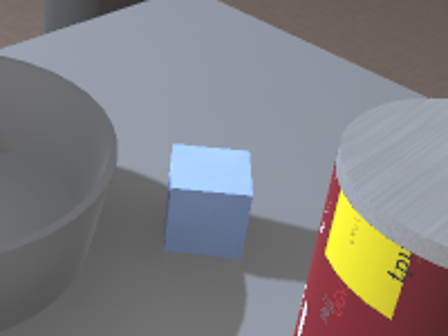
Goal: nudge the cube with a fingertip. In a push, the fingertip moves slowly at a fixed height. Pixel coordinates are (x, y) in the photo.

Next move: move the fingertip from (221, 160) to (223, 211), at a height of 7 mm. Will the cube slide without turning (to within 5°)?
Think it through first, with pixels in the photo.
In the photo, it goes mostly down.
The center of mass is at (206, 200). Projected to the push's height, it's at (204, 217).
The push's line passes right of the center of mass.
Pushing down, right of the center of mass, turns it clockwise.
Answer: No
